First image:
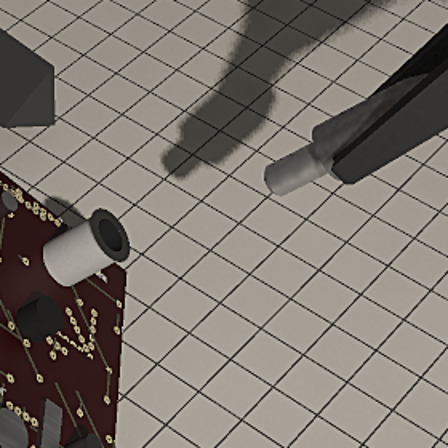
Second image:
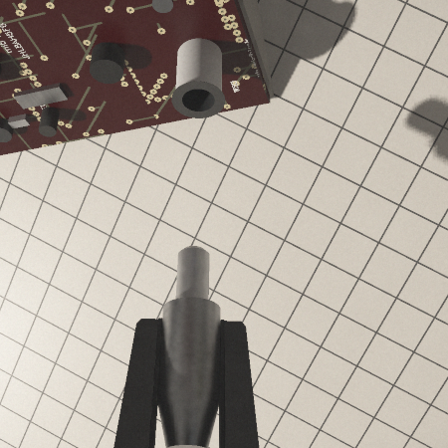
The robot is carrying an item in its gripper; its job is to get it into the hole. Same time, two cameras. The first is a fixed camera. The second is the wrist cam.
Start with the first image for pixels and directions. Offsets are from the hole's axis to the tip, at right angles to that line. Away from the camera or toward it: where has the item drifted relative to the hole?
Away from it

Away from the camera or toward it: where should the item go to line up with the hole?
Toward it

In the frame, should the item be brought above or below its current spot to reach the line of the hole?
Above

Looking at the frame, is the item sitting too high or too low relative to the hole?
Too low
